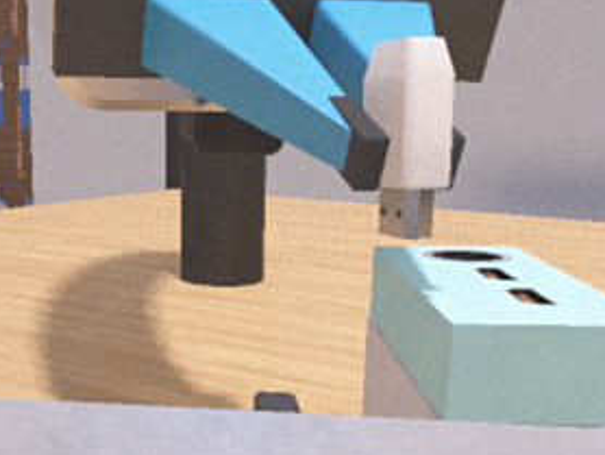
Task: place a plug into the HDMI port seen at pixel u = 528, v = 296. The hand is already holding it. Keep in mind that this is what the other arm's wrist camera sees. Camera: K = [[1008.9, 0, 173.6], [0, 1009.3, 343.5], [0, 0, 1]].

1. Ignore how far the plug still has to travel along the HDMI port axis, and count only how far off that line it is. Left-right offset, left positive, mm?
22.7 mm

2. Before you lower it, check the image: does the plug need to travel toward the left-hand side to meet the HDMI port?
No

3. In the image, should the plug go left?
No
